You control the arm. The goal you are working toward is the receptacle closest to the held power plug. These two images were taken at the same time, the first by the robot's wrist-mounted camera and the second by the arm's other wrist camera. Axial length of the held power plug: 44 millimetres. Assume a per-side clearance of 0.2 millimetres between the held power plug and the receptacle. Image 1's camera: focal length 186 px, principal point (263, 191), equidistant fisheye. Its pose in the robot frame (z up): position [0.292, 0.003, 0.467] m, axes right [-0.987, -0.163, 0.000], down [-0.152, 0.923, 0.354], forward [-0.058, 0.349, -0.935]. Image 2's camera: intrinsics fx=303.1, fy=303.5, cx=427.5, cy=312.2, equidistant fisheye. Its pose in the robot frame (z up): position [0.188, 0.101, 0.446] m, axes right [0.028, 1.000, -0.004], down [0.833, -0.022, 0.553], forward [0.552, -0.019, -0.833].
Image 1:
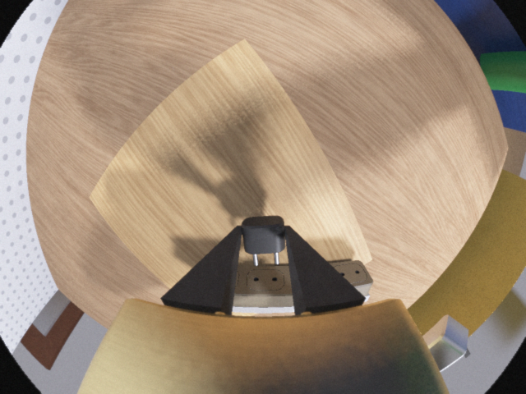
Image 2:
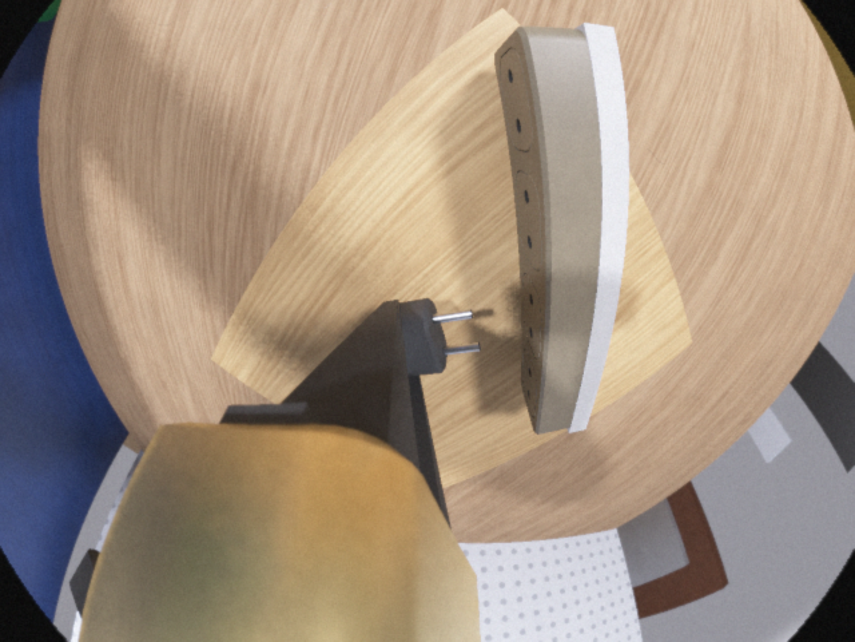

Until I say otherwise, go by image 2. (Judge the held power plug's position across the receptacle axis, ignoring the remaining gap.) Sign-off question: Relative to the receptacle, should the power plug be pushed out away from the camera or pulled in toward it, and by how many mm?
Out away from the camera, 4.1 mm
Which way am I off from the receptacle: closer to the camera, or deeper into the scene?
Closer to the camera.
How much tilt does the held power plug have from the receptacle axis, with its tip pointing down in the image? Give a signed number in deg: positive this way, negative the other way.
+1
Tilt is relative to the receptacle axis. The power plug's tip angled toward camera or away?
toward
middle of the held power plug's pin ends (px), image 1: (266, 263)
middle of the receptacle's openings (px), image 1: (265, 279)
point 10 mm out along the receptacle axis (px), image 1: (265, 272)
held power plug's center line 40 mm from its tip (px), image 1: (262, 224)
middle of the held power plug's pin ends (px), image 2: (476, 330)
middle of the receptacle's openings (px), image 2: (531, 316)
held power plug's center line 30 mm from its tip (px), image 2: (413, 339)
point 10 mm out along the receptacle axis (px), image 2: (510, 320)
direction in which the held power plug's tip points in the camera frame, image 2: [0.95, -0.15, -0.26]
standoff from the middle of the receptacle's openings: 26.7 mm
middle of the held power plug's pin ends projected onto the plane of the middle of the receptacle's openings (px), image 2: (533, 320)
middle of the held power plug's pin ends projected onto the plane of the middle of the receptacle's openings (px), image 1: (266, 282)
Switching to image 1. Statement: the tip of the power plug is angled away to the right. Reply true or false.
true
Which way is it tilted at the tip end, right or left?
right
